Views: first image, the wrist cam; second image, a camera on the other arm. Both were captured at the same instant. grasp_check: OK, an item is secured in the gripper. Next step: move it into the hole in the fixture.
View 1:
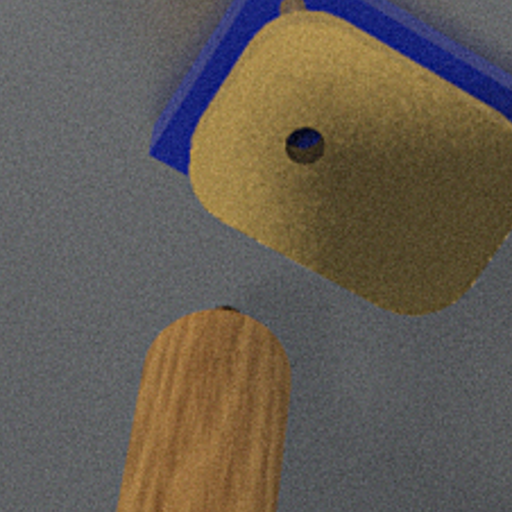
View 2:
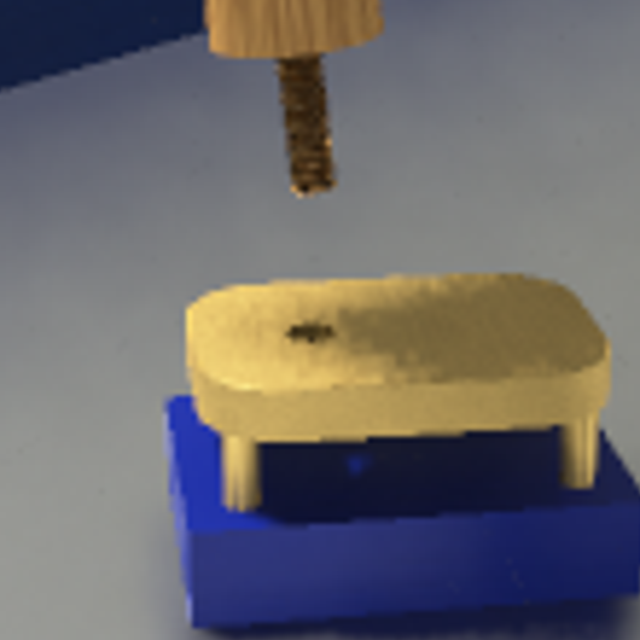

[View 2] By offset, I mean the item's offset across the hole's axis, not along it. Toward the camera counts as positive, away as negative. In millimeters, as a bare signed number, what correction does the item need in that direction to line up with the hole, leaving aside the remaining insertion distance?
-23
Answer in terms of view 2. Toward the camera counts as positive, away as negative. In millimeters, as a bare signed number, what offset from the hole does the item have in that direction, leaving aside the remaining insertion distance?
23
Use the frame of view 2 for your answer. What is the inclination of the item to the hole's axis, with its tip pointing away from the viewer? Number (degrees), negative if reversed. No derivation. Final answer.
-2
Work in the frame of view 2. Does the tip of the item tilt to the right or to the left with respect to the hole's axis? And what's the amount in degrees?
Right, 6°
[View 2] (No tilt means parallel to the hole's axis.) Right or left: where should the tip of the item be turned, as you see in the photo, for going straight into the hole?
left
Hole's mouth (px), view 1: (305, 146)
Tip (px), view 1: (225, 322)
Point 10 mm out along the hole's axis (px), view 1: (308, 168)
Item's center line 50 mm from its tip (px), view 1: (198, 501)
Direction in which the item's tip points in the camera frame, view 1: [-0.02, -0.18, 0.98]
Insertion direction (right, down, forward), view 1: [-0.08, -0.26, 0.96]
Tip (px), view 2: (313, 188)
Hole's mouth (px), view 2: (311, 332)
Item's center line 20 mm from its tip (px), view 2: (296, 30)
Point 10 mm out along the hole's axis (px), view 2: (310, 266)
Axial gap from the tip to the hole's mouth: 29 mm
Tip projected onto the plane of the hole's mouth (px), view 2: (315, 395)
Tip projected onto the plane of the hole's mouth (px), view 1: (226, 241)
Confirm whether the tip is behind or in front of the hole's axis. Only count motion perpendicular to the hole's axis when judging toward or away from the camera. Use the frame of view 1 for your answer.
Behind
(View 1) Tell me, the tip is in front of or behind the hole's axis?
Behind
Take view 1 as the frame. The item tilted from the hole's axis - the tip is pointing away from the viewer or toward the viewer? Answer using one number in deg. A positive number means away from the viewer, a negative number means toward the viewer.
5
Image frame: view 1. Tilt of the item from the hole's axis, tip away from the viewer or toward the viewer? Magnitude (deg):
Away, 5°
